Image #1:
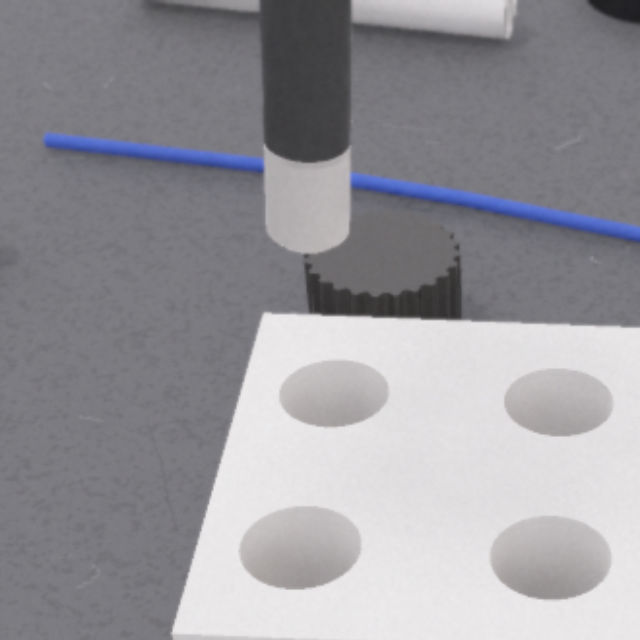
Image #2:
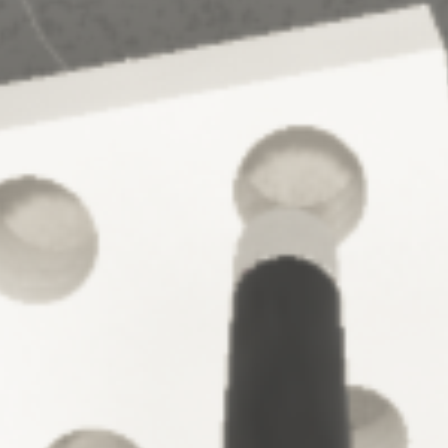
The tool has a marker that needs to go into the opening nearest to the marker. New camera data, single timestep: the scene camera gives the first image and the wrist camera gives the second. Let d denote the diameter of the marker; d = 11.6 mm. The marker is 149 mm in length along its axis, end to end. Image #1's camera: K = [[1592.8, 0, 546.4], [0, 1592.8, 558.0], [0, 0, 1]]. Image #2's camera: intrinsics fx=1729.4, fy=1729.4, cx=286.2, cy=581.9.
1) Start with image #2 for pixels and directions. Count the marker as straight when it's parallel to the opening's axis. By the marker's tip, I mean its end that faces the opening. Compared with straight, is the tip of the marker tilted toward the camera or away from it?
The tip is tilted 4.4° toward the camera.
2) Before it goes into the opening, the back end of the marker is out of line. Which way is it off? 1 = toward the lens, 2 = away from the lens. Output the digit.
2
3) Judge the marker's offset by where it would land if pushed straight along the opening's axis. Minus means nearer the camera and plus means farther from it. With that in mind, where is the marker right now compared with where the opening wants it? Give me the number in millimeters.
-1.1 mm
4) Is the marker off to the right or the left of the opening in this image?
The left
